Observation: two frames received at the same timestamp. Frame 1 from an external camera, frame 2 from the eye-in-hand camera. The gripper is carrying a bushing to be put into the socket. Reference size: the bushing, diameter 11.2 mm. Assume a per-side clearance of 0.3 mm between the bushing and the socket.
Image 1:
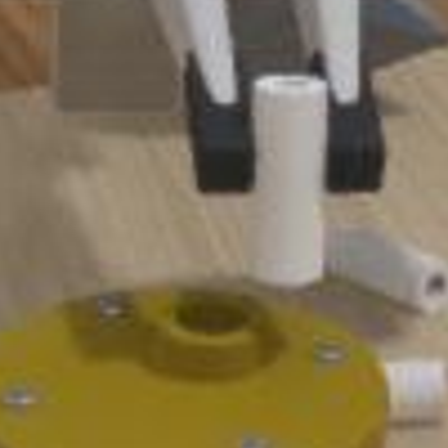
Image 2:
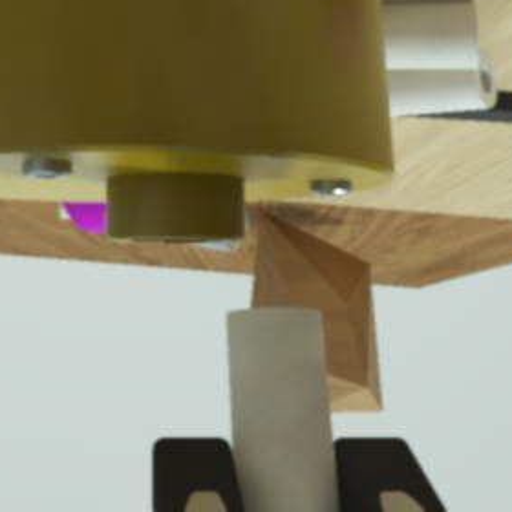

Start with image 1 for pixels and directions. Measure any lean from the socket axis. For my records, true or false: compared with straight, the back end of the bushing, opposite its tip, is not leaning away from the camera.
False

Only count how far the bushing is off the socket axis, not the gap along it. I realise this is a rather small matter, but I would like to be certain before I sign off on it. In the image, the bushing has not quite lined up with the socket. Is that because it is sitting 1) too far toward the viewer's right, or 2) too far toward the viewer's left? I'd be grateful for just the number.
1

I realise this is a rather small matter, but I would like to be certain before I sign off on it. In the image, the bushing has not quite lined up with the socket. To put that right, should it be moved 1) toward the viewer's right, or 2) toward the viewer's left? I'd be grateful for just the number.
2
